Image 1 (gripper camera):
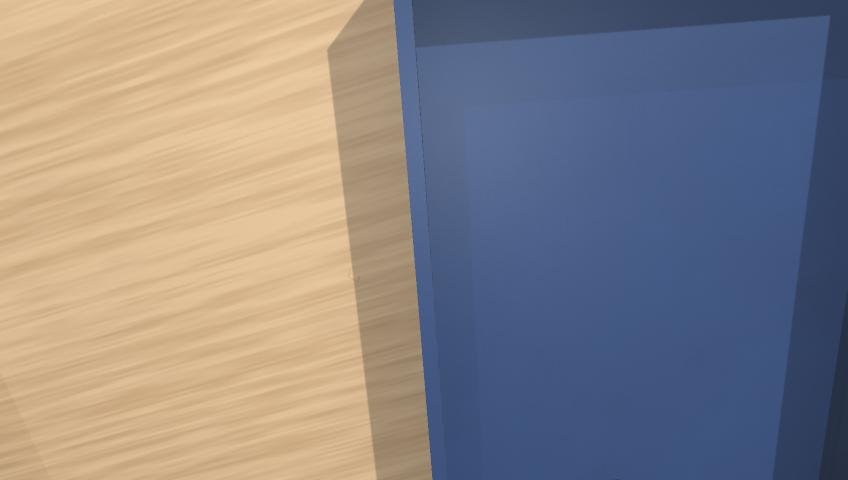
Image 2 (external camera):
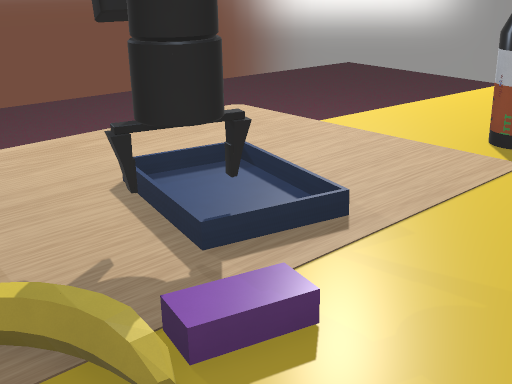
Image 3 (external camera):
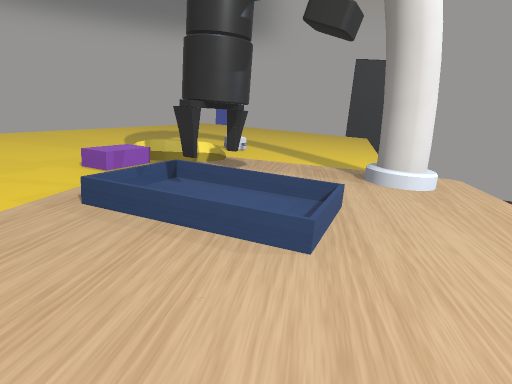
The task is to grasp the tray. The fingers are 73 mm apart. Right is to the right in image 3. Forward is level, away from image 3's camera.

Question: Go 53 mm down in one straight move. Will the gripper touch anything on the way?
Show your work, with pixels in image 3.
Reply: Path of the gripper's tip: [213, 153] to [210, 203]
Height above the table: 34 mm to -18 mm
After 32 mm, a finger hits the tray at [184, 189].
Answer: Yes.
